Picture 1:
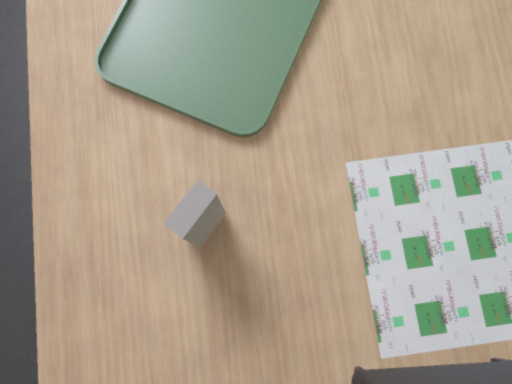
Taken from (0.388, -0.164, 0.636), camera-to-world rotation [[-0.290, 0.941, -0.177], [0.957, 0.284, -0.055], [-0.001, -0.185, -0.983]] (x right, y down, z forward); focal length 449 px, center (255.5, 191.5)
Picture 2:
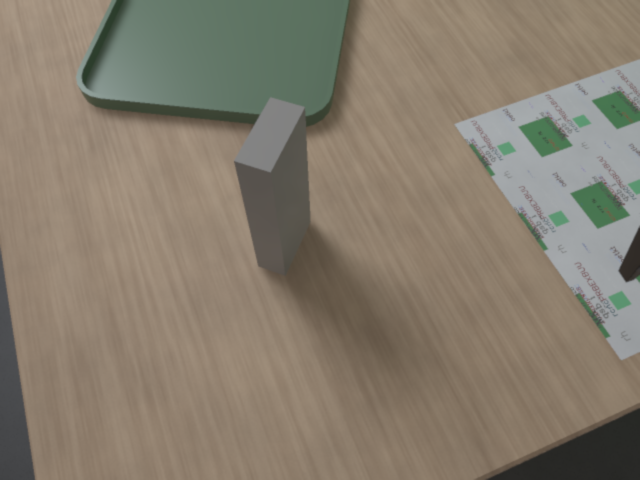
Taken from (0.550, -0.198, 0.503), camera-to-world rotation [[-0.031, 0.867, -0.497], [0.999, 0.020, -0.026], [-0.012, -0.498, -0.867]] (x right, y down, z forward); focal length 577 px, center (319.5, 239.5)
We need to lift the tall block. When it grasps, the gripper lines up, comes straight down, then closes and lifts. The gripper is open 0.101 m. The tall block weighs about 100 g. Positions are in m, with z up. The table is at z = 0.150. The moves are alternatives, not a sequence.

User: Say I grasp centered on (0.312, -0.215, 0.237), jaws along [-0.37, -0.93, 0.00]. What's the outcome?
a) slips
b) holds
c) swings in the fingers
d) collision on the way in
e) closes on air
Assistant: e

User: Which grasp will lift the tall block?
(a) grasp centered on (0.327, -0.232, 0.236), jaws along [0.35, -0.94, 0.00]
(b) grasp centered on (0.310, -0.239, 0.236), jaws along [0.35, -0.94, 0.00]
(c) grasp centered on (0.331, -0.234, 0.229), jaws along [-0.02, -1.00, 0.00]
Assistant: (c)

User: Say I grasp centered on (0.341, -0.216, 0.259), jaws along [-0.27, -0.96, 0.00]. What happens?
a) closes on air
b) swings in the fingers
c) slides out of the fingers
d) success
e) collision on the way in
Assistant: d

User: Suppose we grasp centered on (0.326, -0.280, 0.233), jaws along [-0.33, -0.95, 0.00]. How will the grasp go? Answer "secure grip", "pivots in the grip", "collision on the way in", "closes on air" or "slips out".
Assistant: collision on the way in

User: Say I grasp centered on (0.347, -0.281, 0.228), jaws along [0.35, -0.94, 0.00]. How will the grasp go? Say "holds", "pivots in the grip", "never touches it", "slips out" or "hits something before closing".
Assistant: hits something before closing

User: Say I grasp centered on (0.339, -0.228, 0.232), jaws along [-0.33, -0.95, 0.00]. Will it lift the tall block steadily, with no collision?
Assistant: Yes

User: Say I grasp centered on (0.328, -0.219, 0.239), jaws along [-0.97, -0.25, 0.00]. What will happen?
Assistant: A finger catches its edge, and pushes it aside.

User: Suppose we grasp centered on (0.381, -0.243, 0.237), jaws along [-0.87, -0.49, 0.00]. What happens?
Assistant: A finger catches its edge, and pushes it aside.

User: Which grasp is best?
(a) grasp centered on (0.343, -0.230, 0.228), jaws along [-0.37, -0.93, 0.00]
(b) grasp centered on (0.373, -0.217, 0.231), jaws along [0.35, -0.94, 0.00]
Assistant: (a)
